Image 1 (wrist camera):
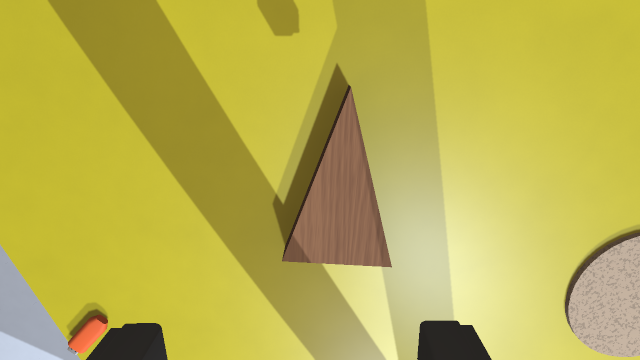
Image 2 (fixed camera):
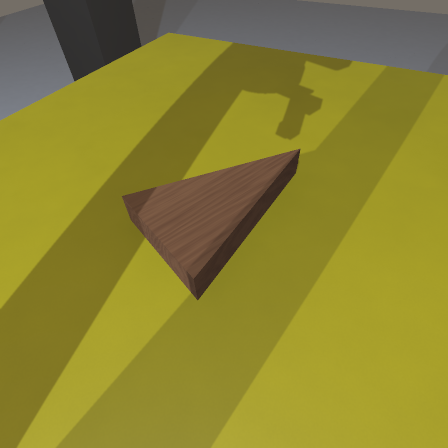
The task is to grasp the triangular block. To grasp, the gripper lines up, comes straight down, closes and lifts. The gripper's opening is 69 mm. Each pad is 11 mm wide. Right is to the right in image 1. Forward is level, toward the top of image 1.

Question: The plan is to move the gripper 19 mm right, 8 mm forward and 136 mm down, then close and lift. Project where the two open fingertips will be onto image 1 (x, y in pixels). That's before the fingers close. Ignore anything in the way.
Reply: (283, 172) and (394, 170)

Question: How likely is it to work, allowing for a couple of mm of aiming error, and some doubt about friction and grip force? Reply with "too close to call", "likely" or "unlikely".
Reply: likely

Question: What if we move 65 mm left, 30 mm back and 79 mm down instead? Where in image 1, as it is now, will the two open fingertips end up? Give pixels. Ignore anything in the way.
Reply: (109, 275) and (244, 273)
